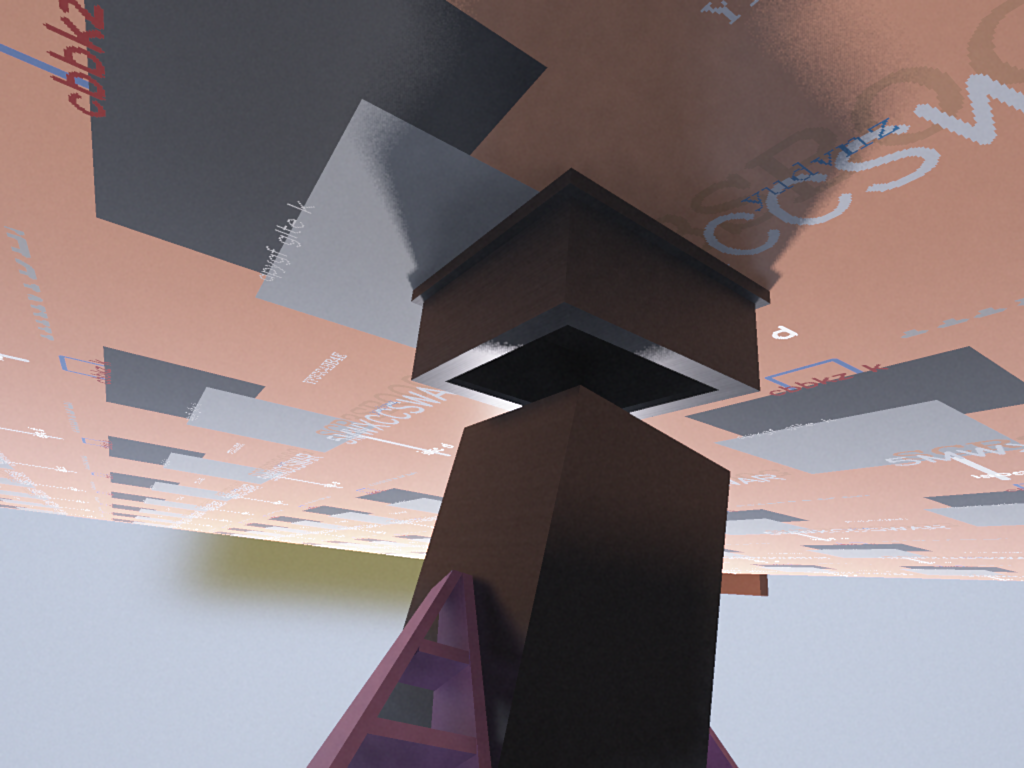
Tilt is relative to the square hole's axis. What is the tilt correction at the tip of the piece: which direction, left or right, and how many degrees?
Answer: Left, 8°

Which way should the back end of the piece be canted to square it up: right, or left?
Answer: It should be canted right.

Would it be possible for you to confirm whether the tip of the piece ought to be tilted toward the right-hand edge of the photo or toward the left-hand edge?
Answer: It ought to be tilted toward the left-hand edge.

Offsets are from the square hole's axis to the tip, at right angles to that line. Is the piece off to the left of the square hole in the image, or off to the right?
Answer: It's off to the right.

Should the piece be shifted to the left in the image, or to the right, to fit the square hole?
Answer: It should be shifted to the left.

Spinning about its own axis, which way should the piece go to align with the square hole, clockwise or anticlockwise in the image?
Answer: It should go clockwise.

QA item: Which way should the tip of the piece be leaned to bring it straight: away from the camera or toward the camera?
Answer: The tip should be leaned 7° toward the camera.

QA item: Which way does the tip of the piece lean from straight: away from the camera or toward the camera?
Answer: The tip leans 7° away from the camera.

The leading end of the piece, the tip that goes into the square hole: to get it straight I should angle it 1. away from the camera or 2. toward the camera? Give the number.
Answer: 2
